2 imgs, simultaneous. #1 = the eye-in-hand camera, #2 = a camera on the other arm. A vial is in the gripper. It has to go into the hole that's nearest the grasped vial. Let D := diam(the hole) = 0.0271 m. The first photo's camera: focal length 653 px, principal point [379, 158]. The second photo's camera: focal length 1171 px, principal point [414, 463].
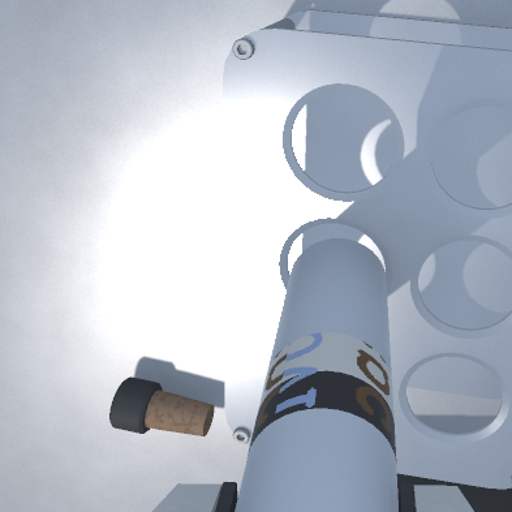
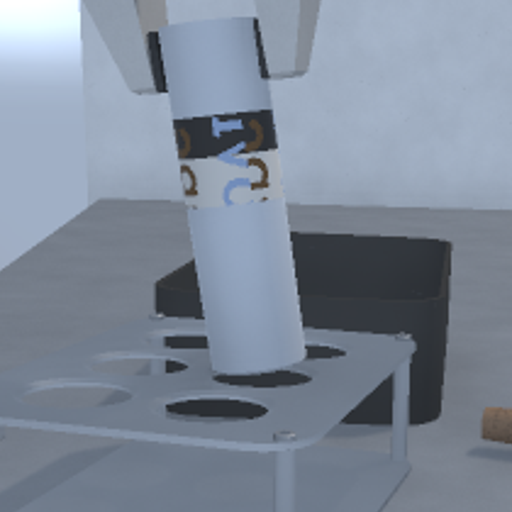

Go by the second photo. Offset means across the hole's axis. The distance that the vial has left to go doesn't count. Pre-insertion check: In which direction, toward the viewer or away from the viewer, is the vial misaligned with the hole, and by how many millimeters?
Away from the viewer, 2.0 mm

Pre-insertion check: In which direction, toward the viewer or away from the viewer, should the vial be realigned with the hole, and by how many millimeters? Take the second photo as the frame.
Toward the viewer, 2.0 mm

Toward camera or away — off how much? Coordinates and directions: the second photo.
2.0 mm away from the camera.

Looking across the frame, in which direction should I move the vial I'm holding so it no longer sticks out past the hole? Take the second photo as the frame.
To the right.

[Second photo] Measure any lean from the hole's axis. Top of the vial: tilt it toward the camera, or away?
Toward

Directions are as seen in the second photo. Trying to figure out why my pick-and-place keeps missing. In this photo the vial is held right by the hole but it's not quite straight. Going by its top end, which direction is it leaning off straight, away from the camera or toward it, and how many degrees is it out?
Away from the camera, 2°

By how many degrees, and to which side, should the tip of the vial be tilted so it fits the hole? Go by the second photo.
8° to the left

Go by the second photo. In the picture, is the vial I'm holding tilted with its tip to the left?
No

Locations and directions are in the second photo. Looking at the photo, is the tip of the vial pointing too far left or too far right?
It's pointing too far right.
